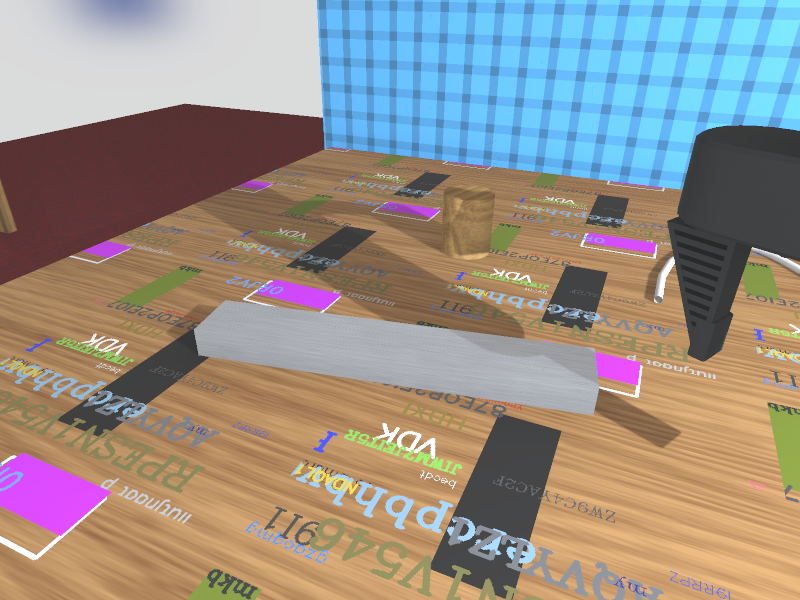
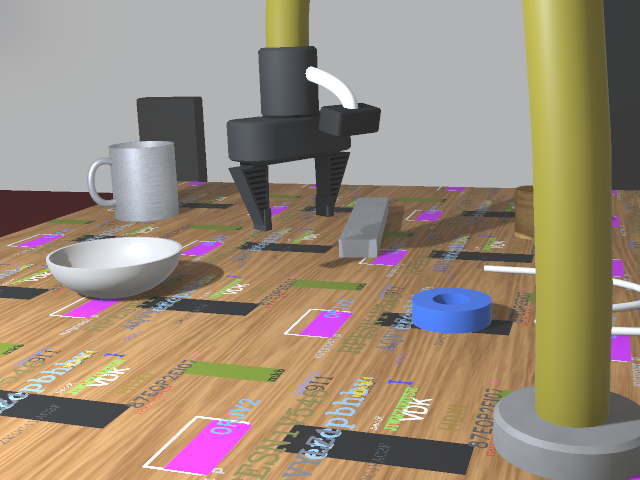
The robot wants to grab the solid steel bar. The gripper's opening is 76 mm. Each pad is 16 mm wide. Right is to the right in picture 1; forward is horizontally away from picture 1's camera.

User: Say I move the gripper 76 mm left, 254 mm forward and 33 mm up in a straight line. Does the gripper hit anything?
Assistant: No.
